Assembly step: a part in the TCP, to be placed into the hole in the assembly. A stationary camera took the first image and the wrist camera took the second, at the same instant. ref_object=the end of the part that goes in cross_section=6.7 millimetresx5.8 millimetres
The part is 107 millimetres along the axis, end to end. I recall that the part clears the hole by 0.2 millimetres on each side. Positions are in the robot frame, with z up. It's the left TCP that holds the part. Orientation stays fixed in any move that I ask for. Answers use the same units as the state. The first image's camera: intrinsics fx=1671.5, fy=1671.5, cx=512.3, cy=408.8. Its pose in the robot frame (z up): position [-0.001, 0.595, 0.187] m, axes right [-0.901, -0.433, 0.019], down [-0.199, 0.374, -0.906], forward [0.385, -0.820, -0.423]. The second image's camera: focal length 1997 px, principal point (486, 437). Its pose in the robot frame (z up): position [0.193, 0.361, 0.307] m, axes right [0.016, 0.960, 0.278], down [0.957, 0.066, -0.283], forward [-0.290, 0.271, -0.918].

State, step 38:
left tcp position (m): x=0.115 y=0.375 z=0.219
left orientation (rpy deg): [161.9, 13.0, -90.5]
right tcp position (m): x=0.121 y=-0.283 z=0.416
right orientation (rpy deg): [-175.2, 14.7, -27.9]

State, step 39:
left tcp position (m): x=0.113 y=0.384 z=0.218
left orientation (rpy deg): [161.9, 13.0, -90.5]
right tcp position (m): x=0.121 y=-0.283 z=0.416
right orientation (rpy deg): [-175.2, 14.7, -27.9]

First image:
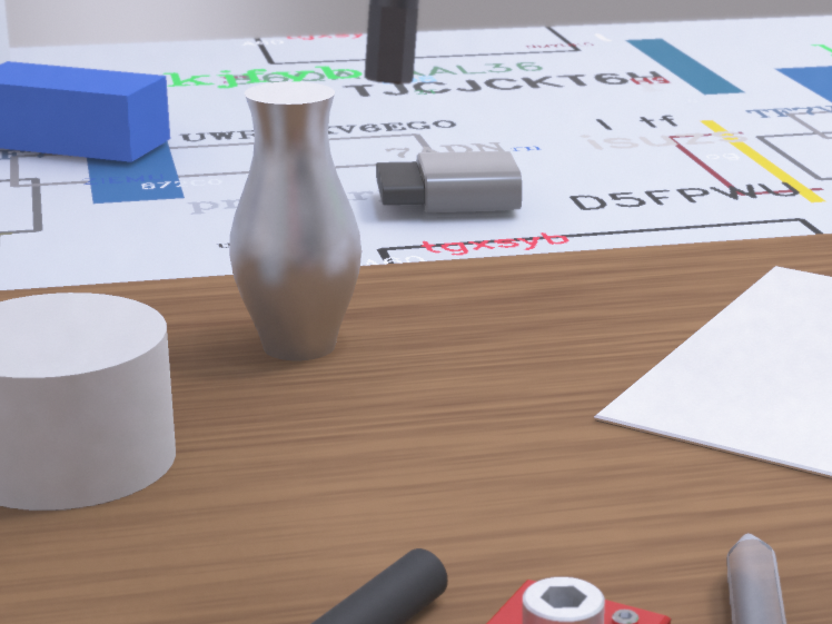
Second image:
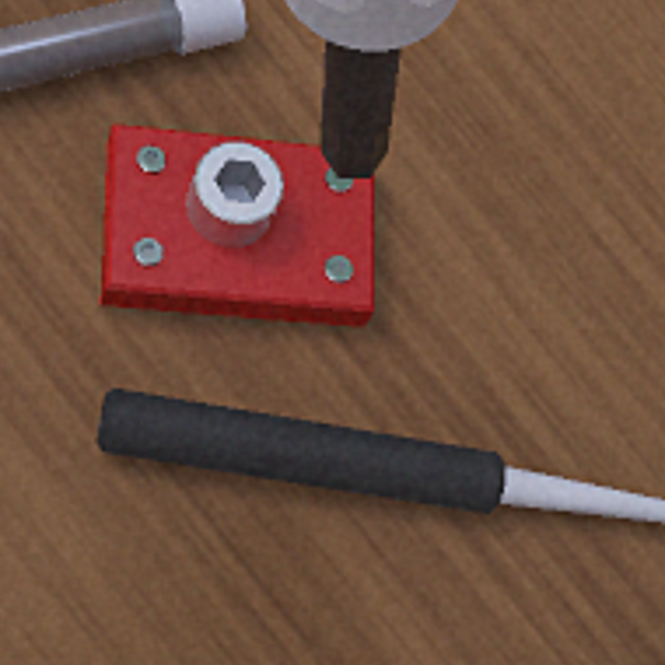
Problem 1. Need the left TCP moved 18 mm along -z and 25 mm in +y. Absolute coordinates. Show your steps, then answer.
Now at x=0.113 y=0.384 z=0.218
Move by x=0.000 y=0.025 z=-0.018
x: 0.113 + 0.000 = 0.113
y: 0.384 + 0.025 = 0.409
z: 0.218 - 0.018 = 0.200
Answer: x=0.113 y=0.409 z=0.200
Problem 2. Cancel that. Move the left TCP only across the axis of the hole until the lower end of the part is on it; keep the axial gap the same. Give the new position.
x=0.084 y=0.384 z=0.218
